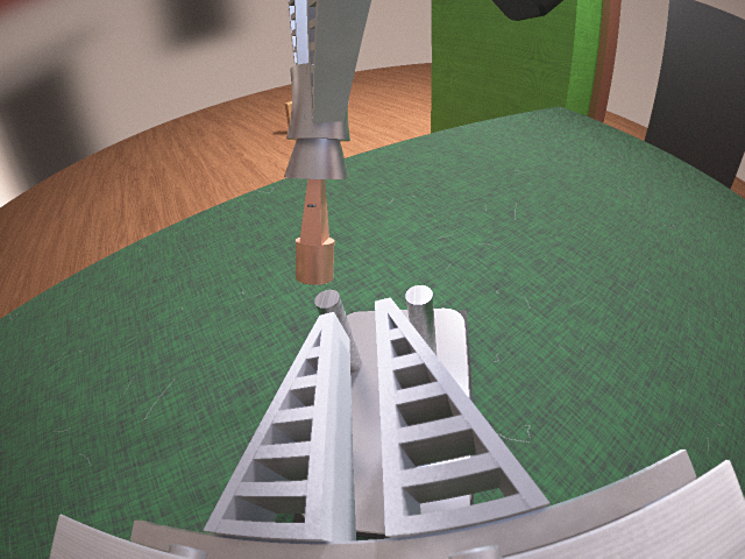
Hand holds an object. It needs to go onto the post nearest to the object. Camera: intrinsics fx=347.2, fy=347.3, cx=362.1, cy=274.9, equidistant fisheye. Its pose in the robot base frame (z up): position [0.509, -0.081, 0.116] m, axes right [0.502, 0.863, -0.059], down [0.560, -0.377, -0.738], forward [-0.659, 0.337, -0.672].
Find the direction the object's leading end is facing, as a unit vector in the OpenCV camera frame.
[-0.06, 0.94, 0.33]

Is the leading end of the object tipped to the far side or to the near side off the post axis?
near side

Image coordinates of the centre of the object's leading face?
(314, 278)

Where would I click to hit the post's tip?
(327, 298)

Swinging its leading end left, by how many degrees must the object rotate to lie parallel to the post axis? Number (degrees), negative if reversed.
-20

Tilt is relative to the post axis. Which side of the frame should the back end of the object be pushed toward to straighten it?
Left

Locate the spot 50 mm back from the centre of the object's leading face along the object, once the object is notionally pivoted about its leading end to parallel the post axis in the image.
(273, 166)

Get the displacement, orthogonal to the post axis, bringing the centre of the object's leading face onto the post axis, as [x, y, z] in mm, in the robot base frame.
[0.4, 1.8, 0.2]

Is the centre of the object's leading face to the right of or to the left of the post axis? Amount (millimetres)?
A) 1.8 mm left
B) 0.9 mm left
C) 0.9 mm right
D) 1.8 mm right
A

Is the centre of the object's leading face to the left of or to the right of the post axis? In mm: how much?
left, 1.8 mm

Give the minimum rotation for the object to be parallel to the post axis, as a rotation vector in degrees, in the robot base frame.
[23, 12, 3]

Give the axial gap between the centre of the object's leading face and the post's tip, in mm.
12.8 mm

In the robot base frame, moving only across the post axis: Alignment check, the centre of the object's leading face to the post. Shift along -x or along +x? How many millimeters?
+x, 0.4 mm

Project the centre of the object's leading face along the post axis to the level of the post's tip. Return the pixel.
(323, 300)

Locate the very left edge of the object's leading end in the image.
(295, 279)

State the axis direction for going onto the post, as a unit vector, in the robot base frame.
[0.09, 0.11, -0.99]
